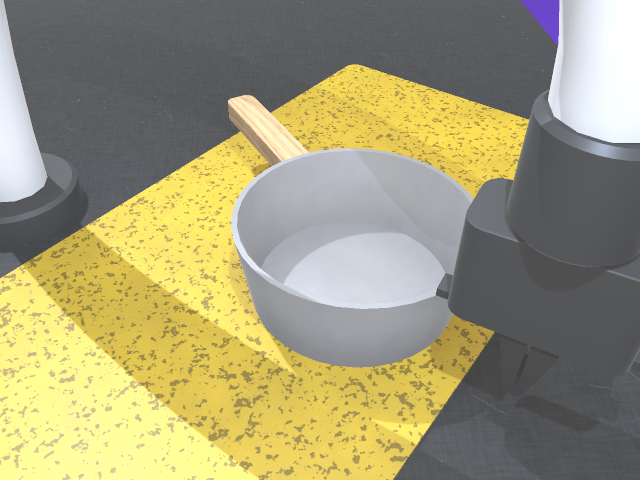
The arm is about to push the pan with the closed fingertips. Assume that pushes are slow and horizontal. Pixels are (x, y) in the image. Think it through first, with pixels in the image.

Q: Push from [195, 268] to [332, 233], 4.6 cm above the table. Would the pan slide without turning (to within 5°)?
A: Center of mass: [349, 256]
The line of the push goes through the center of mass.
That leaves almost no lever to turn it.
Answer: Yes.
